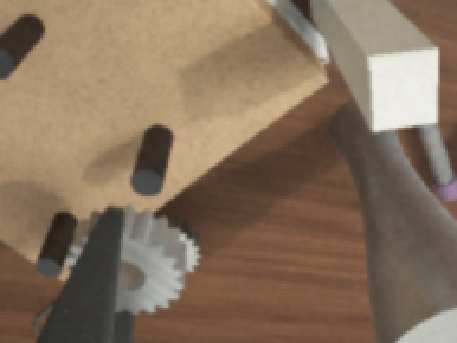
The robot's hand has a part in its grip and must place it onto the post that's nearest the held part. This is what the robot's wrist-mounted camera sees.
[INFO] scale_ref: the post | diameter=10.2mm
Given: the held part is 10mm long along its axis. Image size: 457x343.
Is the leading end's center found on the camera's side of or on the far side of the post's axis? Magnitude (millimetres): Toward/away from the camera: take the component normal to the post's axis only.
0 mm

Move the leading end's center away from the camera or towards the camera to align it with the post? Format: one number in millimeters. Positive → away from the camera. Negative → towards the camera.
0

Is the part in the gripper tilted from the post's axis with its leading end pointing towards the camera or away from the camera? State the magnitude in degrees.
0 degrees

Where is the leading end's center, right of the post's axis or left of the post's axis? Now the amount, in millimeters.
0 mm
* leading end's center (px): (130, 248)
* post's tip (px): (146, 183)
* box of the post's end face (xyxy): [130, 170, 163, 196]
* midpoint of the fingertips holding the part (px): (121, 255)
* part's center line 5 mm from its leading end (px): (127, 262)
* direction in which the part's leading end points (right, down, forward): [-0.02, -0.69, 0.73]
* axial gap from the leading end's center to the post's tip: 27 mm
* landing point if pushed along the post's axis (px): (146, 184)
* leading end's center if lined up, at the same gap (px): (130, 247)
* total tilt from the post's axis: 0 degrees
